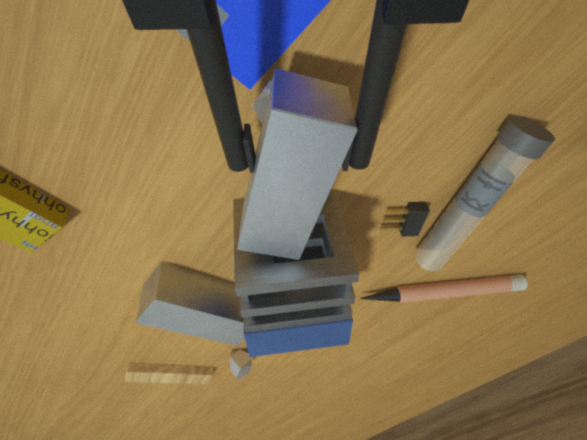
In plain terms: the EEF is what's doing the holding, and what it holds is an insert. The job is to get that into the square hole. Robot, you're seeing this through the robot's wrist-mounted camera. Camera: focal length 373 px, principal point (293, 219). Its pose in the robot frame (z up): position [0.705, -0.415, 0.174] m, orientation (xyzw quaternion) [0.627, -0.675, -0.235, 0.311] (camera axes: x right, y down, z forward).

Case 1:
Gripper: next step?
Swing the insert's tail end 15.9 degrees left and 2.0 degrees away from the camera, pivoting on its tip. Twist it 7.2 degrees counterclockwise, as seen from its tail end. Shift the insert 16 mm right. Then push it straight in.
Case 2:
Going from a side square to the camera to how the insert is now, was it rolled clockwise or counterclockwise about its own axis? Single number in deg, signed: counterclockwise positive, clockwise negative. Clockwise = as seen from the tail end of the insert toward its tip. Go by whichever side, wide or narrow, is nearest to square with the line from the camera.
10.9
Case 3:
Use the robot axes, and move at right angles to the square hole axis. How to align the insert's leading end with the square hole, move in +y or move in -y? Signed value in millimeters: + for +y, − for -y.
-16
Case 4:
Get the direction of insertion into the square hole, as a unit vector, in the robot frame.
[-1.00, 0.00, 0.00]
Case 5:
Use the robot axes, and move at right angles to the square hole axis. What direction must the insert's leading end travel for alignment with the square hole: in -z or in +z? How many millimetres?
1 mm +z
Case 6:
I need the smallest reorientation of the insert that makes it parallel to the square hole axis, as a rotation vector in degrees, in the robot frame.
[0, 3, 16]
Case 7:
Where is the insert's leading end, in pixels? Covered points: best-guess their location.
(269, 231)
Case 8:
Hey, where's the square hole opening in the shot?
(299, 237)
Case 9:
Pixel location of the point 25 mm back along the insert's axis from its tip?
(280, 199)
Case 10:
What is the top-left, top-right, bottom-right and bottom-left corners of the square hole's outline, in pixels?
(268, 219), (323, 214), (334, 256), (273, 263)
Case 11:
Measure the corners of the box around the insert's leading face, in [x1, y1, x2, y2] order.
[238, 206, 297, 259]
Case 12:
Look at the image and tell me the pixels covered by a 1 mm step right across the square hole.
1.8
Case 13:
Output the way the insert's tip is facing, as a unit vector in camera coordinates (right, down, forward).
[-0.25, 0.66, 0.70]
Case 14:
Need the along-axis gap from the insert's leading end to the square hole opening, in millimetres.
6
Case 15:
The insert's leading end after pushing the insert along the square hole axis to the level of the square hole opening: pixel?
(270, 239)
